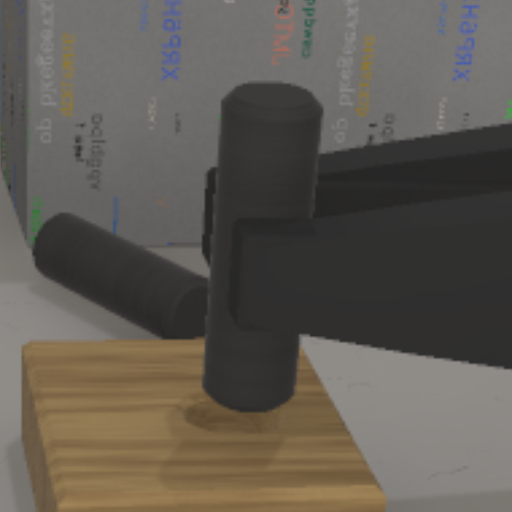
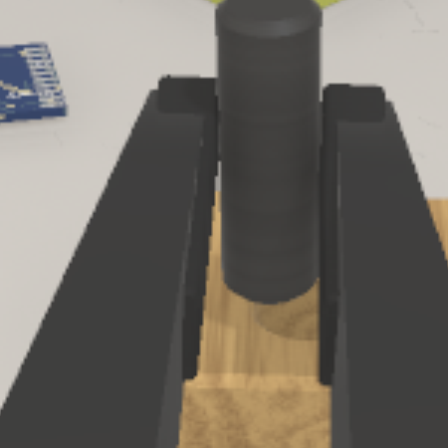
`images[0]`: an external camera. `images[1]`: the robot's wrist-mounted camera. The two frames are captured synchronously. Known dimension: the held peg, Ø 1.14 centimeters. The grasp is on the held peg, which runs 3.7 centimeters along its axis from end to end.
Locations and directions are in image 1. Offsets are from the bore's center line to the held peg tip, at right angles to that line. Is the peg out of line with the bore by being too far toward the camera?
Yes
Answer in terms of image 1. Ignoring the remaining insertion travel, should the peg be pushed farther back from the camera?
Yes.
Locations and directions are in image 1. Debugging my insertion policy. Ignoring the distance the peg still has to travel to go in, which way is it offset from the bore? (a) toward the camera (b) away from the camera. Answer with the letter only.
a
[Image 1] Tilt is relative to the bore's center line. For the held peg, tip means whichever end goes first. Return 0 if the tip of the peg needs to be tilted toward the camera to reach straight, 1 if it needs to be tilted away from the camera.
0
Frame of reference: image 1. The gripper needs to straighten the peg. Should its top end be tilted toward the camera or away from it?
away
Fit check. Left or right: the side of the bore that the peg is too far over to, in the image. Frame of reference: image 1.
Right
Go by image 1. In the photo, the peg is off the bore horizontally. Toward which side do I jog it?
The left side
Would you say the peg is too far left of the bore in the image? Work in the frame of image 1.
No
